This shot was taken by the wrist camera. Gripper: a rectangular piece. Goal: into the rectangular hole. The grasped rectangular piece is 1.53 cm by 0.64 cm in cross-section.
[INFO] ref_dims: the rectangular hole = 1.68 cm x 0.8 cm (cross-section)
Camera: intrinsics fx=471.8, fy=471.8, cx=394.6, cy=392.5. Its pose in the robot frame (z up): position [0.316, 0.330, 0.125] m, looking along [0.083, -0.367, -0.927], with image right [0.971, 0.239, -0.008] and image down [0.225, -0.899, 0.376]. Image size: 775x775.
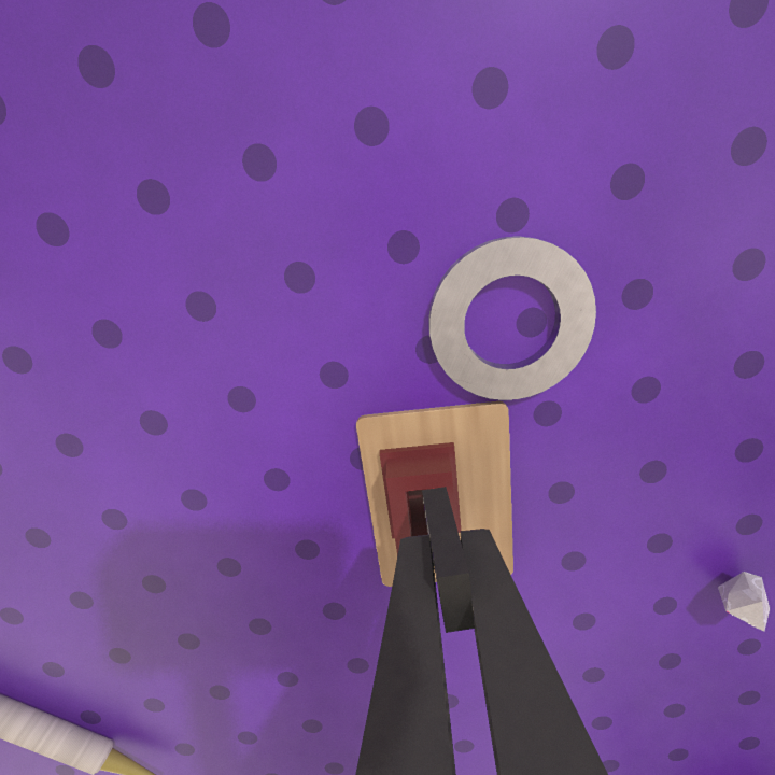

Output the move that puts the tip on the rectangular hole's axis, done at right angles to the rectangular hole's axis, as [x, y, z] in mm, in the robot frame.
[-2.3, -4.9, 0.0]
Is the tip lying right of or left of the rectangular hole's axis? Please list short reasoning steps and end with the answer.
Tip at (437, 512), rectangular hole at (423, 515)
Gap along the axis ≈ 4.1 mm
Pushed straight in, it lands at (436, 503)
Its miss has a component of 13.7 px right
Scale that way ≈ 3.58 px/mm
Offset = 13.7 / 3.58 = 3.8 mm
Answer: Right
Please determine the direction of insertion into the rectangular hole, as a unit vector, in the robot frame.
[0.00, 0.00, -1.00]
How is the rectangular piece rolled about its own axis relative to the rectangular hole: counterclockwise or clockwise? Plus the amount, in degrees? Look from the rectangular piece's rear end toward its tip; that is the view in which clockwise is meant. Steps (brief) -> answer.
Across its tip, its midline runs from (425, 514) to (449, 510)
Matched to the rectangular hole, that would run from (425, 513) to (449, 510)
So it's rolled about 2° counterclockwise
Answer: 2° counterclockwise
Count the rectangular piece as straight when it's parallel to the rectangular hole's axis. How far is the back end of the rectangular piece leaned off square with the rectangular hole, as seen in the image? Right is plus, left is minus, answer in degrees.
3°
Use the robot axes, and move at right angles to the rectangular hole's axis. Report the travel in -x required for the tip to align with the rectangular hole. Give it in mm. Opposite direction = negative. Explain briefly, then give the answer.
Move right ≈ -3.8 mm, along [0.94, 0.34, 0.00]
Move away from the camera ≈ 3.8 mm, along [0.34, -0.94, 0.00]
x: -3.8 × 0.94 + 3.8 × 0.34 = -2.3 mm
Answer: 2.3
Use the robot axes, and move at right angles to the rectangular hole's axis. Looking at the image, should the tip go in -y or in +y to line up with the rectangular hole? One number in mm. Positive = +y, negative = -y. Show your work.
Move right ≈ -3.8 mm, along [0.94, 0.34, 0.00]
Move away from the camera ≈ 3.8 mm, along [0.34, -0.94, 0.00]
y: -3.8 × 0.34 + 3.8 × -0.94 = -4.9 mm
Answer: -4.9
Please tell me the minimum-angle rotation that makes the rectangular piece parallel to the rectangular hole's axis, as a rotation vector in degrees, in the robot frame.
[1, -3, 0]
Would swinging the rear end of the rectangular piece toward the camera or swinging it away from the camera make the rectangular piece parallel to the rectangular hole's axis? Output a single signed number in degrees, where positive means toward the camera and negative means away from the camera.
0
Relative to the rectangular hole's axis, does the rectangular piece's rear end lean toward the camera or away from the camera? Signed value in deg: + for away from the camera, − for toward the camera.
0
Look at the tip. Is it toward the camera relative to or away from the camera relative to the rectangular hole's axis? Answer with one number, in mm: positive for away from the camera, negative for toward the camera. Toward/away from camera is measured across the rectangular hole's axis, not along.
-3.8
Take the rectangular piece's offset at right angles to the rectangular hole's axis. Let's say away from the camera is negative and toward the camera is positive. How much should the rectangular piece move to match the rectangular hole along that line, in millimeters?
-3.8 mm
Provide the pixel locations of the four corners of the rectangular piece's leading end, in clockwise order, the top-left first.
(421, 490), (446, 486), (451, 533), (428, 536)
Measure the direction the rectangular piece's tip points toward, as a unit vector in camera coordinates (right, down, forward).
[-0.05, -0.37, 0.93]
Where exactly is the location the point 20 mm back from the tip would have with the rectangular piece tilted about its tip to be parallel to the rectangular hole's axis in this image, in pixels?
(443, 565)
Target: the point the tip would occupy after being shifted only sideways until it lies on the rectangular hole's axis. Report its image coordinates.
(424, 525)
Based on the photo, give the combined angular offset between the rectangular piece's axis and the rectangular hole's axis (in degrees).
3
